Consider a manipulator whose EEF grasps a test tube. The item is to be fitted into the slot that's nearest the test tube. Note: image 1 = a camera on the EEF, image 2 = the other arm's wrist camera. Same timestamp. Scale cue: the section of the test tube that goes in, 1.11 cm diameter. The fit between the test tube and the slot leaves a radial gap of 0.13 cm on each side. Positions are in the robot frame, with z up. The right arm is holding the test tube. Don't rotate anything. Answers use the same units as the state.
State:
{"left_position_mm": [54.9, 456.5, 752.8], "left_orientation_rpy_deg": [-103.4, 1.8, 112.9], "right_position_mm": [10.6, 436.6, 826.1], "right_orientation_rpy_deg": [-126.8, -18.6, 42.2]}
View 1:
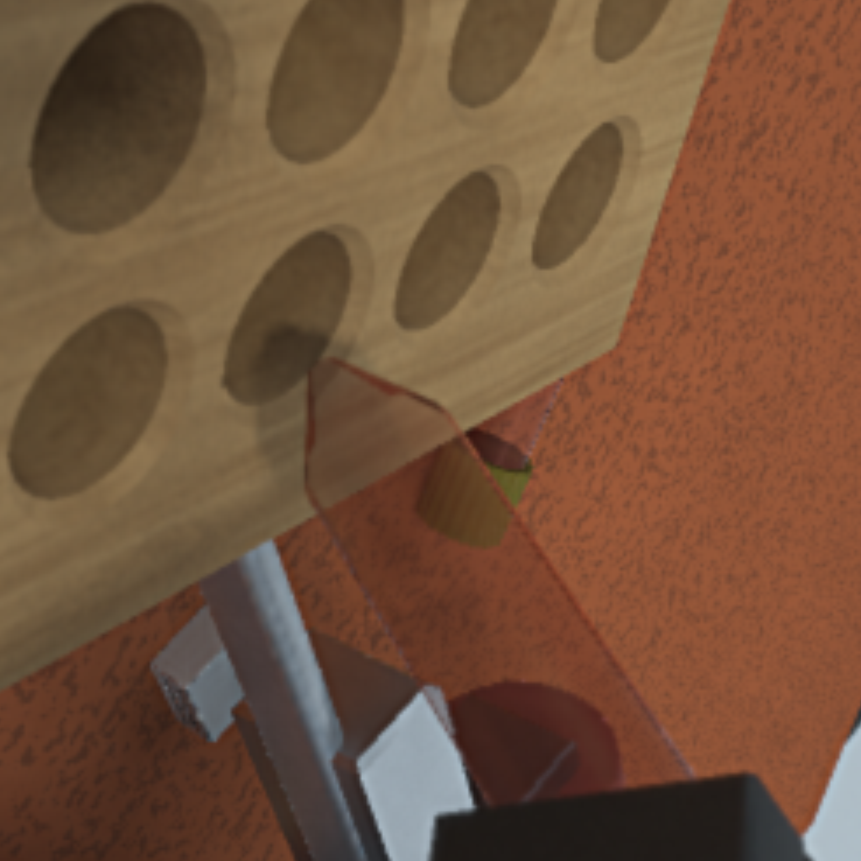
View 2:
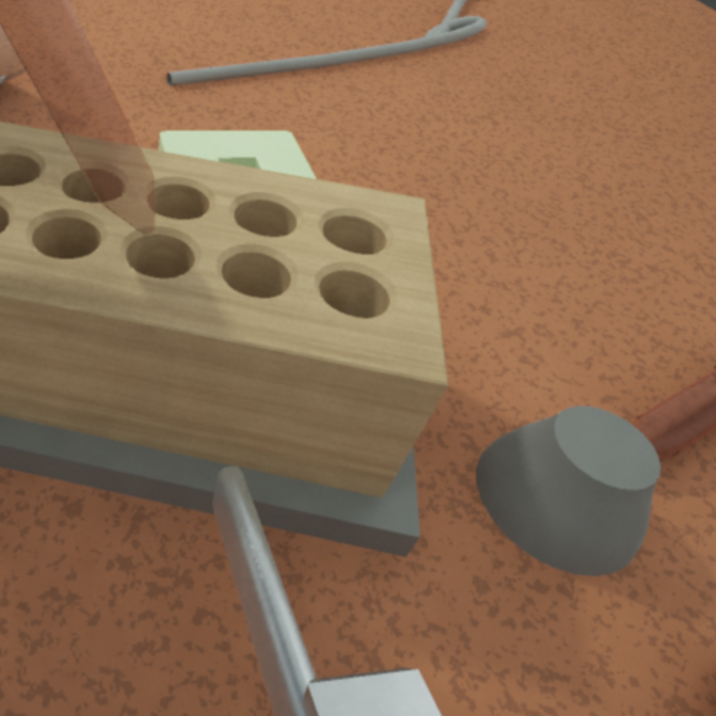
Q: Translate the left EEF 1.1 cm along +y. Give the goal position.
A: [54.9, 467.5, 752.8]
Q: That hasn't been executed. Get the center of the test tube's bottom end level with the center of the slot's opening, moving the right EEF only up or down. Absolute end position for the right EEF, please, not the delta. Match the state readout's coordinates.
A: [10.6, 436.6, 821.6]
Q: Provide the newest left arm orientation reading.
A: [-103.4, 1.8, 112.9]
